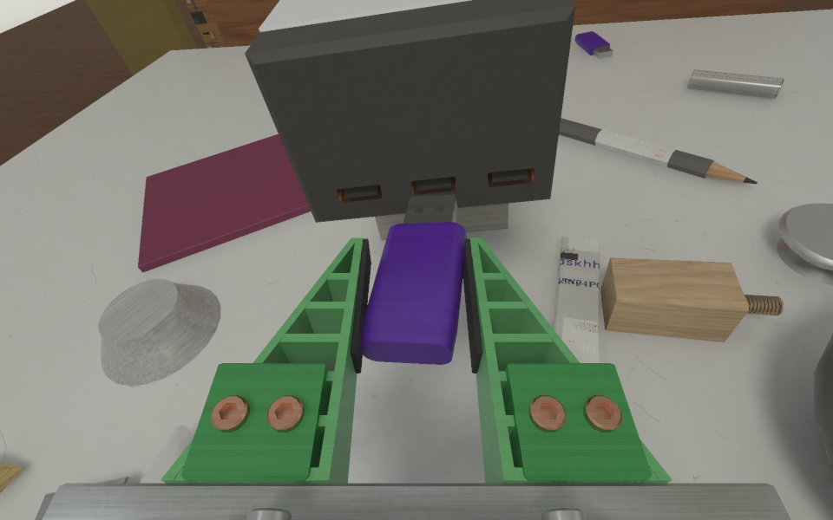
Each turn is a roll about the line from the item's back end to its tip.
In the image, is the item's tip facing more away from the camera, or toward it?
away

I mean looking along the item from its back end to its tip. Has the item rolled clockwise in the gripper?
no

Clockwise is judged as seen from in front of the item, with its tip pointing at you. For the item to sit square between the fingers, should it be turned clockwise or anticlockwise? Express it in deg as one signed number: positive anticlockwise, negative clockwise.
10.6
